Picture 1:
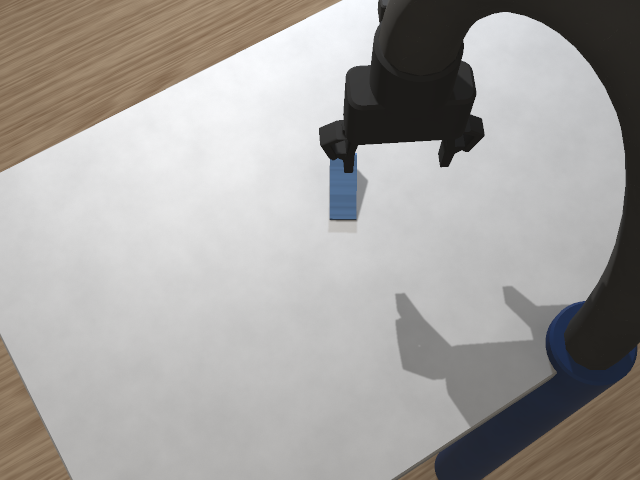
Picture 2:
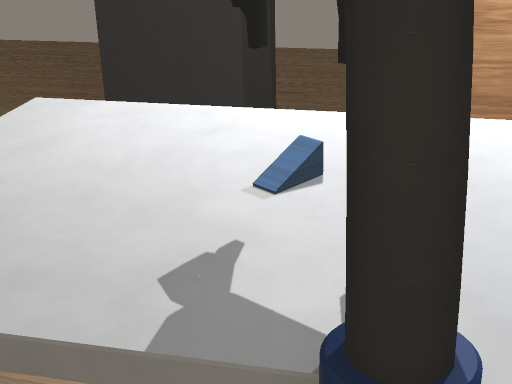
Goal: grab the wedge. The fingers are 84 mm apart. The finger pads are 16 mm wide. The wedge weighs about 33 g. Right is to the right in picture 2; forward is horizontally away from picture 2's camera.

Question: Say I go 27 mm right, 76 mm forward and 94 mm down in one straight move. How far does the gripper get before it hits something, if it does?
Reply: All the way
